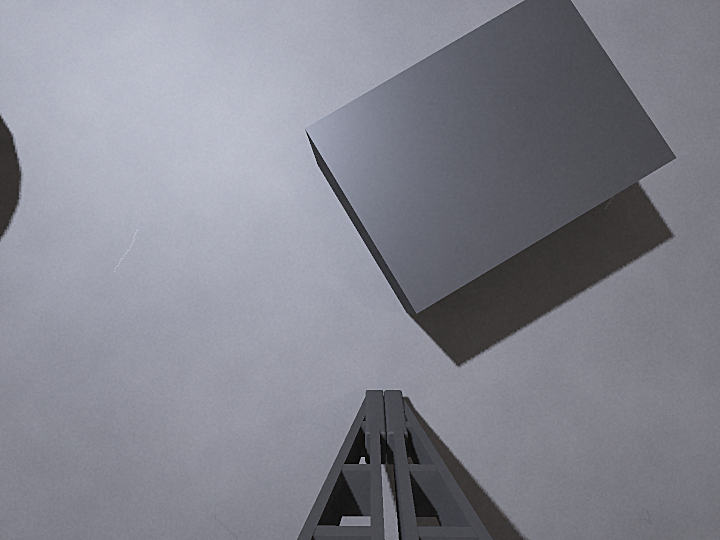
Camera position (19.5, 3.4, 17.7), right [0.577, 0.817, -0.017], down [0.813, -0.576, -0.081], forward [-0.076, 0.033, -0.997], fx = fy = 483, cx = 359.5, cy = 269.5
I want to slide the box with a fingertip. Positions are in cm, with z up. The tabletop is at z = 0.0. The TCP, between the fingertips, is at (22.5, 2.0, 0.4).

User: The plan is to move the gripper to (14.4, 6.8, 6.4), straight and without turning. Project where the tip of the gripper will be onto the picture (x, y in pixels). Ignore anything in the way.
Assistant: (359, 60)

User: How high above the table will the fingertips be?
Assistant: 6.4 cm

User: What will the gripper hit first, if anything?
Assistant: The box
